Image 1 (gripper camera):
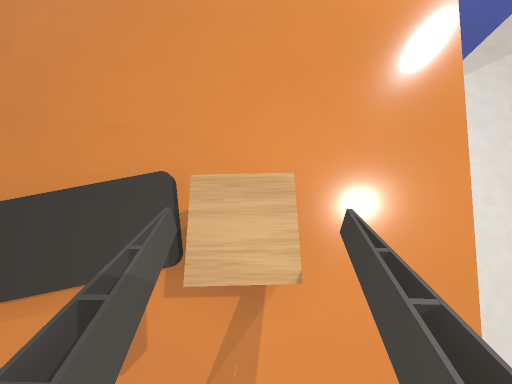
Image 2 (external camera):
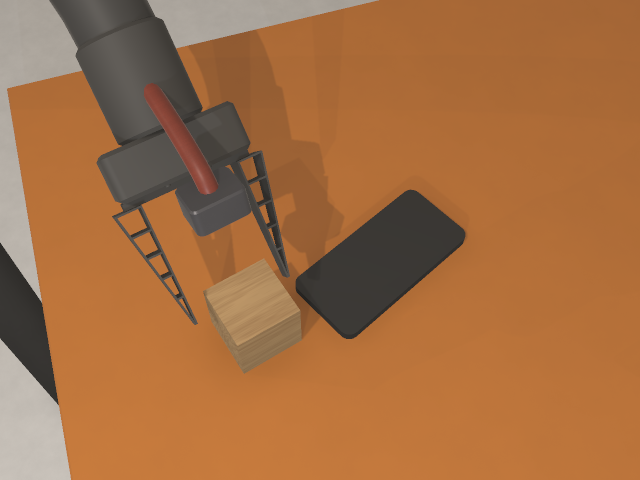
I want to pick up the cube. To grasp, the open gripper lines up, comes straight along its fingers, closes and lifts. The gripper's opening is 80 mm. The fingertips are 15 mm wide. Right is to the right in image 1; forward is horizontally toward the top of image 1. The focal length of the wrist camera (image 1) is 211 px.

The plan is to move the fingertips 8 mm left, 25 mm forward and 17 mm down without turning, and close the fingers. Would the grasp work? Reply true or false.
true

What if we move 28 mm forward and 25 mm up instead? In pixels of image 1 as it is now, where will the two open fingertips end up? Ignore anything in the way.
(157, 139) and (359, 139)

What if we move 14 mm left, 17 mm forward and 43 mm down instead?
(180, 205) and (295, 206)

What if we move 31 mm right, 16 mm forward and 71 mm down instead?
(246, 213) and (345, 214)

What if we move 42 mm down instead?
(198, 229) and (318, 230)
